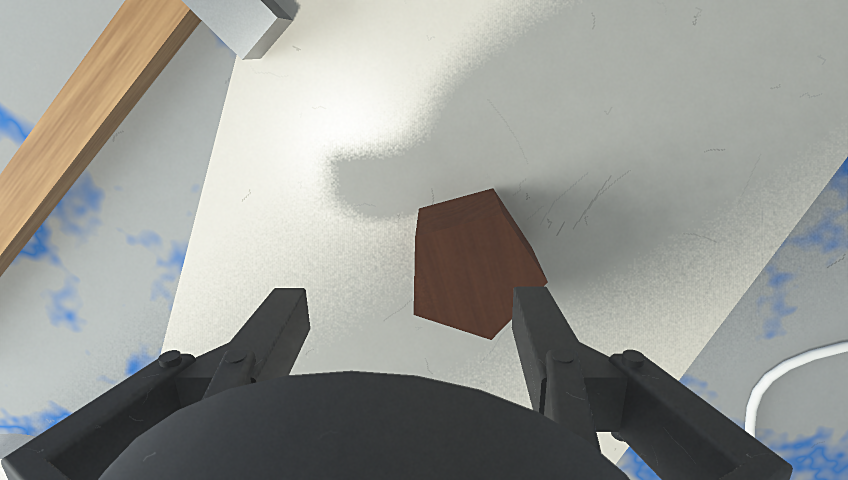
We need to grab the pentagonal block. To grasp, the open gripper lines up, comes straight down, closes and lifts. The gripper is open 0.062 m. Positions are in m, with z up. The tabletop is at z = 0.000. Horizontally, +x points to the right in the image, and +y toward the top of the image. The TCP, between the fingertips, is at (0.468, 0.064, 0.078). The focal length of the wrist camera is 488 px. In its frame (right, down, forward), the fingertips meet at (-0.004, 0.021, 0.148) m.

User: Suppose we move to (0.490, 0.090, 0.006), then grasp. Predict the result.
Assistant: The fingers miss it, and close on air.

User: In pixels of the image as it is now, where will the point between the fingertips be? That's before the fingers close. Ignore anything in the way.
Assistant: (472, 170)

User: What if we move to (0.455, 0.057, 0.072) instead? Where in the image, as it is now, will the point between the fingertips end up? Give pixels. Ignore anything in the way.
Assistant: (370, 316)

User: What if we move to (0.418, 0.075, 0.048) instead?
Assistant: (275, 237)

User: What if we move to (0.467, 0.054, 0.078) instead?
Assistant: (406, 335)

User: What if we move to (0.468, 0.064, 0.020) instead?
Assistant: (417, 239)

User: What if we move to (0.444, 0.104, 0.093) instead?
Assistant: (306, 194)

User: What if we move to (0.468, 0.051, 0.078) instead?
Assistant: (410, 344)

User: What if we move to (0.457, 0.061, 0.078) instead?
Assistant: (376, 317)
